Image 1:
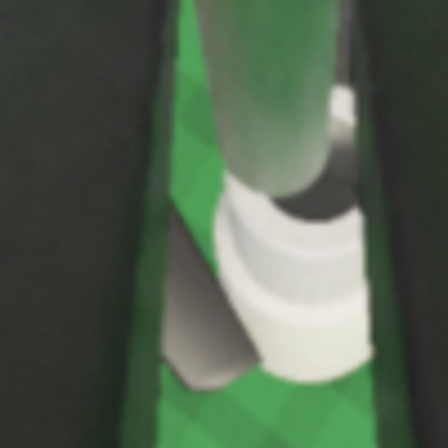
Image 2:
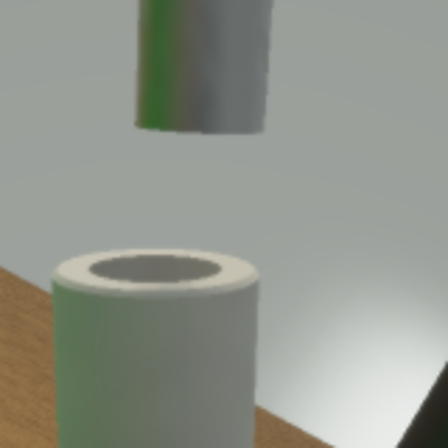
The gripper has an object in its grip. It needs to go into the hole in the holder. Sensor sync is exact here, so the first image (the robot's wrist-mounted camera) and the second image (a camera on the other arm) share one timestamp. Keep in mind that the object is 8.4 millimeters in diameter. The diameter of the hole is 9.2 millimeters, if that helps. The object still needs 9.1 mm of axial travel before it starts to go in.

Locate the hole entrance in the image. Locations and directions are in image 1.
(315, 167)
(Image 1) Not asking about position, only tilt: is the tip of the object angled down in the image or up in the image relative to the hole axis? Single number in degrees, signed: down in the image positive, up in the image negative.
-3.5
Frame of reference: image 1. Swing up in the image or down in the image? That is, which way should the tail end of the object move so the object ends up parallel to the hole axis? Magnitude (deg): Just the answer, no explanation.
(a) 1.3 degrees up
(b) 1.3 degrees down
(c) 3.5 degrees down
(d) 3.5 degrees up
d
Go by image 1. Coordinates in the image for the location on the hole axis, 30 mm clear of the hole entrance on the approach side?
(321, 61)
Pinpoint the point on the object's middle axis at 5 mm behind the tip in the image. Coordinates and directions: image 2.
(203, 43)
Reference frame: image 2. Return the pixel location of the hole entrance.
(155, 268)
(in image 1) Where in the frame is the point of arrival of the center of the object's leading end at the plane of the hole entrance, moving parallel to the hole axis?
(275, 170)
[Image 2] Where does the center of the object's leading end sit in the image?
(199, 128)
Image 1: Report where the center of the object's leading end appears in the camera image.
(274, 141)
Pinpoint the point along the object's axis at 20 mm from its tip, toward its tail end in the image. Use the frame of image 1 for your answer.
(271, 86)
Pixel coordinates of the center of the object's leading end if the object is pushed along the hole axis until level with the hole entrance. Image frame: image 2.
(197, 272)
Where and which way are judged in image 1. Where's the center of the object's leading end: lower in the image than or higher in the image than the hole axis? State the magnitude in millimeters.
0.2 mm lower
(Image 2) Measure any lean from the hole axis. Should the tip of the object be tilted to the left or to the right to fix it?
The tip should be tilted to the right.
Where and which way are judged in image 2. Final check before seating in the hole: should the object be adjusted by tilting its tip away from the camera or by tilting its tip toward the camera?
It should be adjusted by tilting its tip 2.8° away from the camera.
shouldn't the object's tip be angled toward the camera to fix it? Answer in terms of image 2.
no
